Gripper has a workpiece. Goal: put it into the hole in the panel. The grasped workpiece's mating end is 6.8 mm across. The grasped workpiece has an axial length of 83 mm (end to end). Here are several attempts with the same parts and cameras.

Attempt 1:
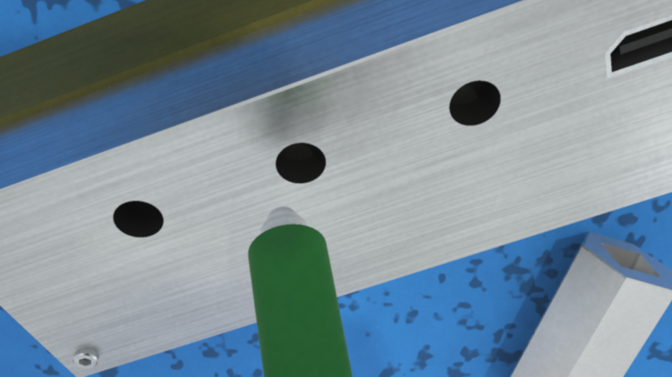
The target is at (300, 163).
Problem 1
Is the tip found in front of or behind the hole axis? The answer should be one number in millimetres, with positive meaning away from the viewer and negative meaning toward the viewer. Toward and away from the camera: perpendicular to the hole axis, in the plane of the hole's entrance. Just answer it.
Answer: 1.1
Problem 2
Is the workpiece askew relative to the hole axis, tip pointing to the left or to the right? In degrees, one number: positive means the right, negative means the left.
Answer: -4
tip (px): (281, 215)
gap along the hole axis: 10.5 mm

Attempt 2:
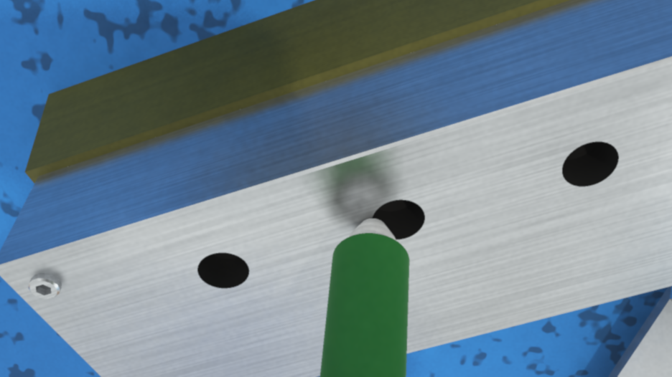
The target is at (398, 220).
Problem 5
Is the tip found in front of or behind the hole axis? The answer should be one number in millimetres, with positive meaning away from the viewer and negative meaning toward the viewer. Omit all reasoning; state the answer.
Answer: 0.3
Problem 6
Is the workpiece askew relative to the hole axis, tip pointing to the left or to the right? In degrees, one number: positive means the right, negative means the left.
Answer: 9
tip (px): (373, 228)
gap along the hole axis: 0.4 mm

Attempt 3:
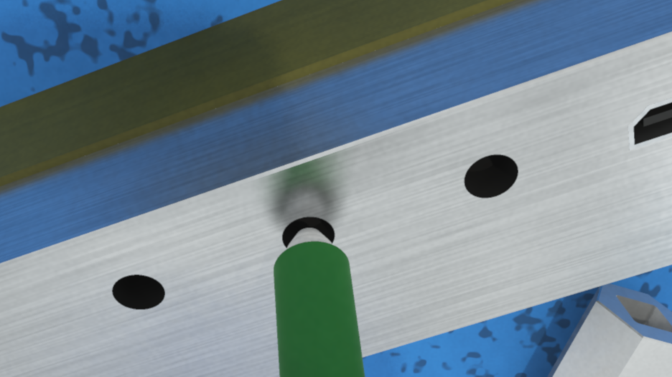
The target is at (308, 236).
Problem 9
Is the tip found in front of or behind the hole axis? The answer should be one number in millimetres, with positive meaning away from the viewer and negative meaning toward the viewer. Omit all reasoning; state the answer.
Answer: 0.0
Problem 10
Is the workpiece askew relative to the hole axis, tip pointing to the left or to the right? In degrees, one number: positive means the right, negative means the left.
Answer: 0
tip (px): (308, 237)
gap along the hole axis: 0.2 mm

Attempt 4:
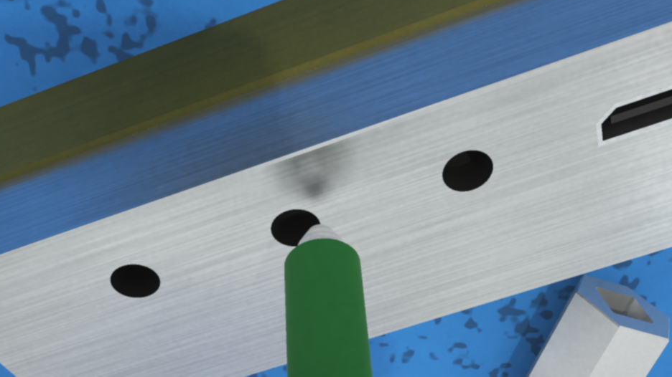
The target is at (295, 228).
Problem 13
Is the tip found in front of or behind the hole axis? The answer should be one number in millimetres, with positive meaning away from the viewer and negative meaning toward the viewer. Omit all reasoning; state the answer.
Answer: -3.0
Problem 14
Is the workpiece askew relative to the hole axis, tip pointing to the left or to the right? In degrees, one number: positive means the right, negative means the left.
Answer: 2
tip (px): (320, 234)
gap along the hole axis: 5.1 mm

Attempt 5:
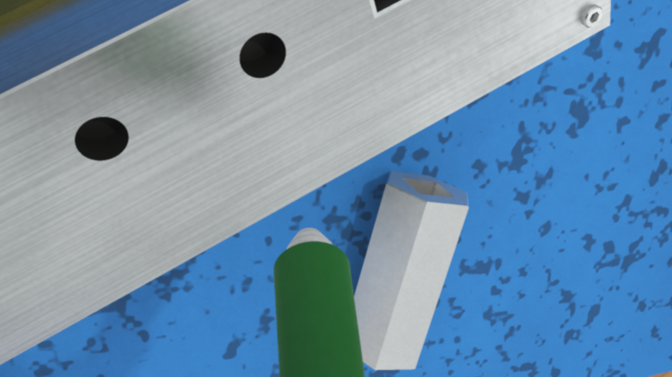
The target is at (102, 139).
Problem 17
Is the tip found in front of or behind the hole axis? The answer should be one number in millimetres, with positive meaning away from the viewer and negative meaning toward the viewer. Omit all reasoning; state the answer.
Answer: 14.2
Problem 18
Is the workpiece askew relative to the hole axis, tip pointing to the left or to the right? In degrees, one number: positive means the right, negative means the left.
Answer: 19
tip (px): (308, 237)
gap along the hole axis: 23.4 mm

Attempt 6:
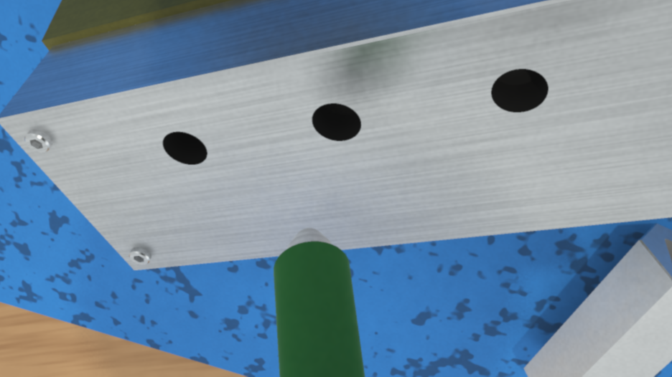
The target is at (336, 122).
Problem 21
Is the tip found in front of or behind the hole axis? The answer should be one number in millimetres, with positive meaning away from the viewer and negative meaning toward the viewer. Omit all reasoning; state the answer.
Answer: 7.9
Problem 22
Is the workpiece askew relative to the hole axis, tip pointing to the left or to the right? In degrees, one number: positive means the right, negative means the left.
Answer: -12
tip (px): (308, 237)
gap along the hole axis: 16.7 mm

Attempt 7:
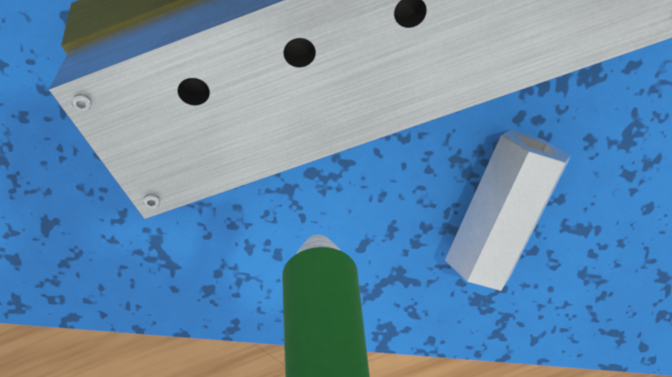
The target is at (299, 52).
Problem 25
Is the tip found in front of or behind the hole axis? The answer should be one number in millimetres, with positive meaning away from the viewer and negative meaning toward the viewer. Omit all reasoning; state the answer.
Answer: -3.2
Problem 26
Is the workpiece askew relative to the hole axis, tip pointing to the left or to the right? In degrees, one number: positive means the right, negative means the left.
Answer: 1
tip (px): (317, 244)
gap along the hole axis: 69.1 mm

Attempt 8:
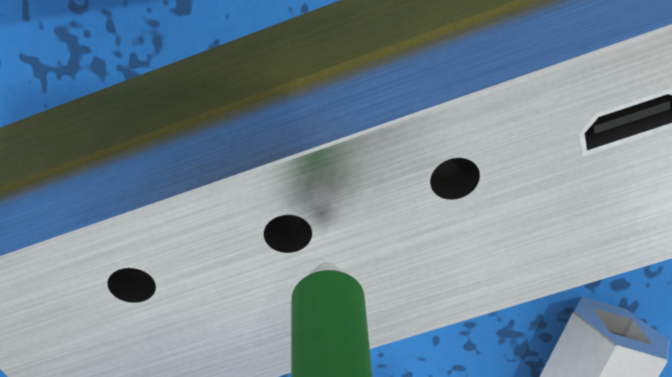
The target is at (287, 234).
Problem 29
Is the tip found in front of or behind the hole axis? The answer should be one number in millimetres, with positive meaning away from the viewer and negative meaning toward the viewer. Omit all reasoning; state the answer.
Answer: 2.3
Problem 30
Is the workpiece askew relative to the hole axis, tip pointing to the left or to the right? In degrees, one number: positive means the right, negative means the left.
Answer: 2
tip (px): (326, 272)
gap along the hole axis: 6.9 mm
